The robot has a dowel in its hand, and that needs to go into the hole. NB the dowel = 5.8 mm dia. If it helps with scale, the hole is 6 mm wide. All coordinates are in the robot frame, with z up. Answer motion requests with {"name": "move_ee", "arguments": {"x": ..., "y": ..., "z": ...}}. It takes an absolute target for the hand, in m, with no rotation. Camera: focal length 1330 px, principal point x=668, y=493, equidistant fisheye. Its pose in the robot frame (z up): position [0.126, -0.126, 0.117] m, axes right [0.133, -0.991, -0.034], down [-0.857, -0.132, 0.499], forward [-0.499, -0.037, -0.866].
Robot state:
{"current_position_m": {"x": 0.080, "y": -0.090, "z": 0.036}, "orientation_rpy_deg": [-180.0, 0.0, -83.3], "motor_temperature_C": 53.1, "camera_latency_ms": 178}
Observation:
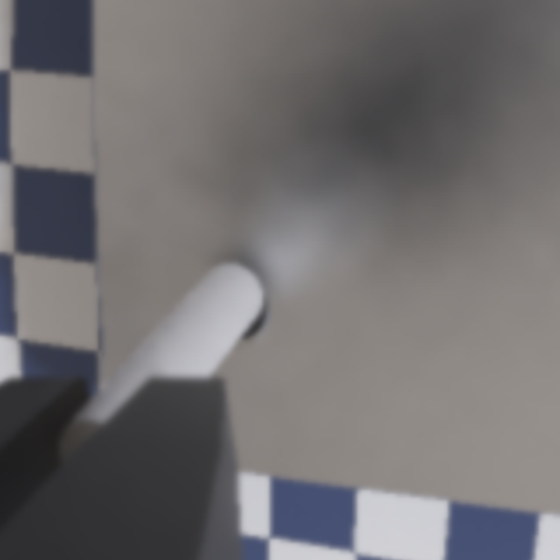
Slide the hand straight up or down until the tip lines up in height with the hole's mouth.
{"name": "move_ee", "arguments": {"x": 0.080, "y": -0.090, "z": 0.035}}
